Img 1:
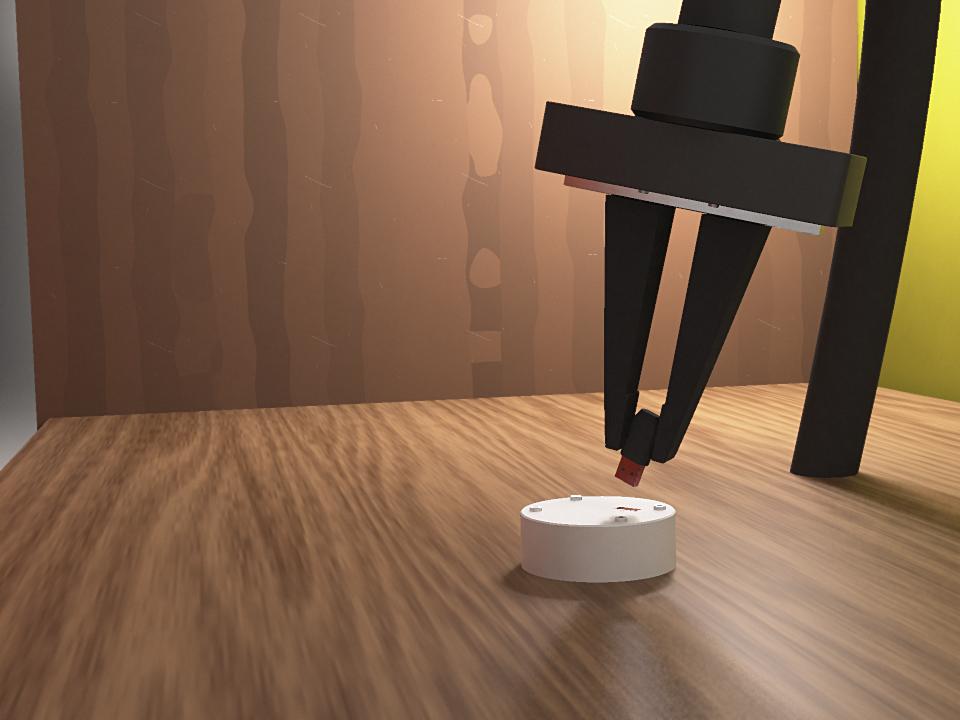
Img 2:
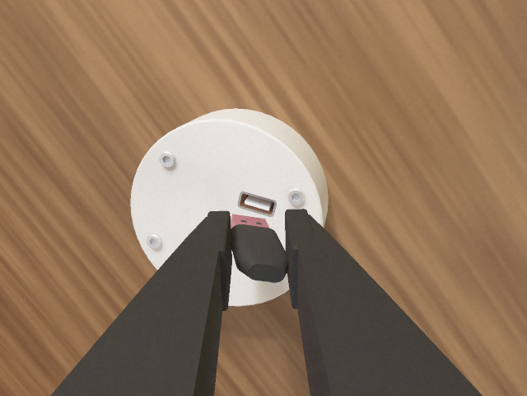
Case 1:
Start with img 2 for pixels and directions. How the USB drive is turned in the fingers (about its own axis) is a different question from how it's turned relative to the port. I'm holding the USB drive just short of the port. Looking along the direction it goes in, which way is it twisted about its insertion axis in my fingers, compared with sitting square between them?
Clockwise
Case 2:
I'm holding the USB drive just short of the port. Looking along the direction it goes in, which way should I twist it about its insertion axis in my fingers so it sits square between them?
Counterclockwise
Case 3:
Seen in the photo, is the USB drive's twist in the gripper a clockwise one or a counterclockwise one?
It's a clockwise twist.
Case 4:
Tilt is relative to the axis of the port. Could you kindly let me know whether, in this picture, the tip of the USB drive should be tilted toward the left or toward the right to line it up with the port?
The tip should be tilted toward the right.
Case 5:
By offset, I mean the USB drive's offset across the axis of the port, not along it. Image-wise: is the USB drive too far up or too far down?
Too far down
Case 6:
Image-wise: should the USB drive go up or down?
Up
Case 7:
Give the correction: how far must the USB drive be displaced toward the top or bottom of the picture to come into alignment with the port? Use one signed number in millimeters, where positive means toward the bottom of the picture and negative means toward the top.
-1.8 mm
